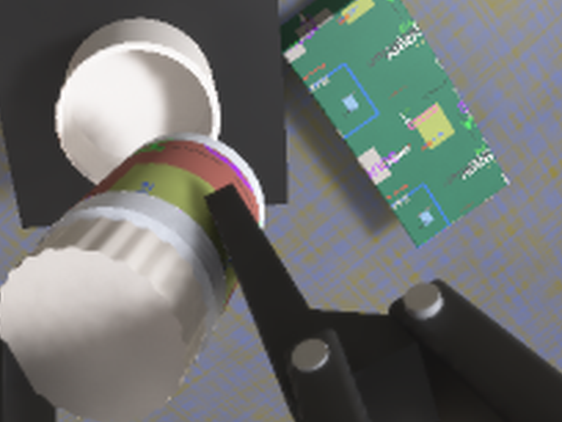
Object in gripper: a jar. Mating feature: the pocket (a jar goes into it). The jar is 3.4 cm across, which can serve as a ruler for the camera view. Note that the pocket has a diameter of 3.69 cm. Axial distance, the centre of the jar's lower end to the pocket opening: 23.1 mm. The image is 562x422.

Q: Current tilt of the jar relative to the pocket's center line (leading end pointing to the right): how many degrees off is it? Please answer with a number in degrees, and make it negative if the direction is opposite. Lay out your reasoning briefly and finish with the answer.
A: Leading end at (190, 203)
50 mm back along its center line: (108, 313)
If it were straight, that would be at (203, 345)
The difference has a component of 94.8 px to the left
At about 6.07 px/mm, that's 94.8 / 6.07 = 15.6 mm
Its tail end leans asin(15.6 / 50) = 18° that way, so its leading end points to the right
=> 18
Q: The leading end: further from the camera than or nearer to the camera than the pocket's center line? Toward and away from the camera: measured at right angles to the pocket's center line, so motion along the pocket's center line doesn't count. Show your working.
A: Leading end at (190, 203), pocket at (137, 122)
Gap along the axis ≈ 23.1 mm
Pushed straight in, it lands at (186, 159)
Its miss has a component of 39.1 px further from the camera
Scale that way ≈ 3.72 px/mm
Offset = 39.1 / 3.72 = 10.5 mm
=> Further
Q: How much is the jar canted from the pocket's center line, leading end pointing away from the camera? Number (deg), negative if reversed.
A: 6
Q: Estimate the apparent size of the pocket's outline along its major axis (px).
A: 150
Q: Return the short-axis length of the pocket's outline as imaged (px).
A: 139
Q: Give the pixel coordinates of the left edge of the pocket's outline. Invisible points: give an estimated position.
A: (63, 125)
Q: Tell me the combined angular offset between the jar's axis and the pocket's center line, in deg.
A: 19
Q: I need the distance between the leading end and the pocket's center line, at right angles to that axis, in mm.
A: 15.6
